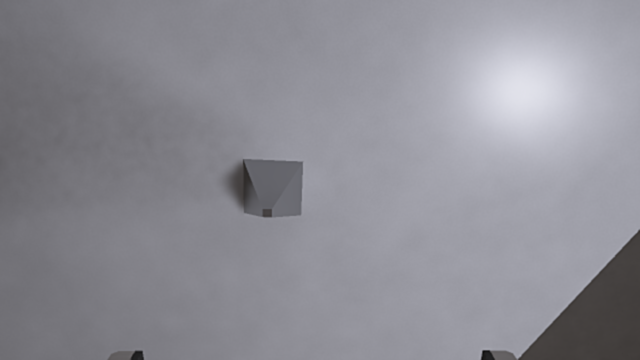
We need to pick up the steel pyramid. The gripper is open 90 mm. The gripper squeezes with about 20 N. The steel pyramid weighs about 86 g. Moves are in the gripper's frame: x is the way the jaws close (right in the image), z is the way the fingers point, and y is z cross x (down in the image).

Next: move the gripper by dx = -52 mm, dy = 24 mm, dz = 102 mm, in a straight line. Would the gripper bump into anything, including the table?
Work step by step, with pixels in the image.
Path of the gripper's tip: (313, 357) to (209, 245)
Height above the table: 123 mm to 21 mm
Nothing is in the way.
Answer: No.

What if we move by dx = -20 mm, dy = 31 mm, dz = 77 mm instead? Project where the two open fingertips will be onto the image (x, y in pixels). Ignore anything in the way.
(169, 285) and (367, 286)

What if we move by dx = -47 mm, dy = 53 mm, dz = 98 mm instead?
(133, 298) and (309, 298)

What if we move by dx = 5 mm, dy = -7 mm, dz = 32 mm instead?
(190, 269) and (464, 269)

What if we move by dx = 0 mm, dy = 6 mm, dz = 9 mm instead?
(158, 351) and (467, 351)

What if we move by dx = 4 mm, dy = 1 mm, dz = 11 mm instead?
(171, 333) and (479, 333)
